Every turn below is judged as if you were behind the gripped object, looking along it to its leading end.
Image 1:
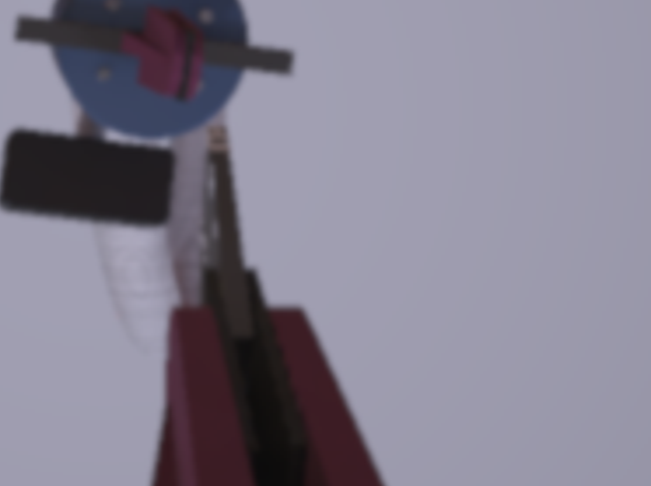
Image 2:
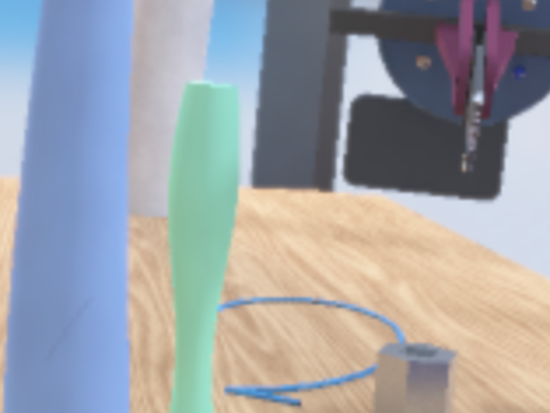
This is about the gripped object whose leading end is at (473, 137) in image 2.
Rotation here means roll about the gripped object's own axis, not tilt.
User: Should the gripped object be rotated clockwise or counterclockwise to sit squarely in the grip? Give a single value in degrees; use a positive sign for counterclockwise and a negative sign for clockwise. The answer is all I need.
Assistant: -1.0
